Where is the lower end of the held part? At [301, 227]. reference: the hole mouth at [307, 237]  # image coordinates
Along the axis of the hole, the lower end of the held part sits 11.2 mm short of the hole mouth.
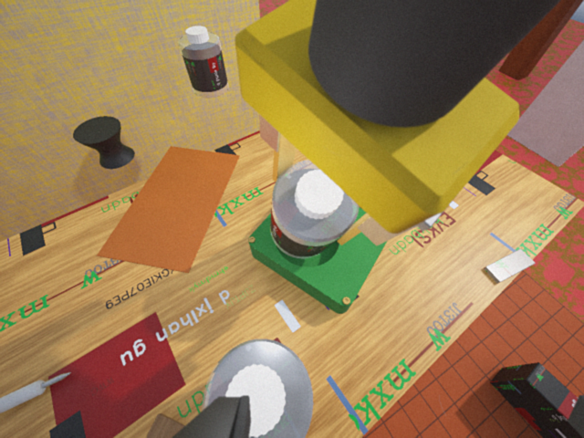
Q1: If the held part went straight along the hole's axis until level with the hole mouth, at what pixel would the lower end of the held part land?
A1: [301, 233]
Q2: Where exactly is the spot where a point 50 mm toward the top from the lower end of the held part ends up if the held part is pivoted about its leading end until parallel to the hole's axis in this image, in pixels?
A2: [303, 194]
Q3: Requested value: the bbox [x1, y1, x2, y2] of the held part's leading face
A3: [272, 199, 330, 256]
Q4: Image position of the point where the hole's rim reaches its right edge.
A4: [339, 240]
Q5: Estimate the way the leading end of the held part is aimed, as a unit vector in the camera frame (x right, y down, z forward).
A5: [-0.10, 0.29, 0.95]
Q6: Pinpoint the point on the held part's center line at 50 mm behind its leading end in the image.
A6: [310, 211]
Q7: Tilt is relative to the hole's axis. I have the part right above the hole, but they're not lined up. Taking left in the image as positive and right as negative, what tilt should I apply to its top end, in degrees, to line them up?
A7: 7°
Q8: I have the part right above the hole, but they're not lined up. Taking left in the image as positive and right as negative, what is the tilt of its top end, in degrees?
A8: -7°
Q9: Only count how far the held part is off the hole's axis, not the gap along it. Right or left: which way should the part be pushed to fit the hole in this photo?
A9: It should be pushed to the right.
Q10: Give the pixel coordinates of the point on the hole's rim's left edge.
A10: [275, 234]
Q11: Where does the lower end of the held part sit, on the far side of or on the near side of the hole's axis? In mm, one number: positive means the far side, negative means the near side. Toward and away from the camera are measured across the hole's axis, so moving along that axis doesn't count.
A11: 4.0
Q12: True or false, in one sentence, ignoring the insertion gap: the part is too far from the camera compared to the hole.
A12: True, it is too far from the camera.
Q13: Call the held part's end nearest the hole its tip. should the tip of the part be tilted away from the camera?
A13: no
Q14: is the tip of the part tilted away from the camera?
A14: yes
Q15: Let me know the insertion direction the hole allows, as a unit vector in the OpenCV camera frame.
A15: [0.00, 0.56, 0.83]
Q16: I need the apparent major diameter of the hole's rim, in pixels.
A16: 64 px
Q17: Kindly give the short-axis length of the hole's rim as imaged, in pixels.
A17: 55 px
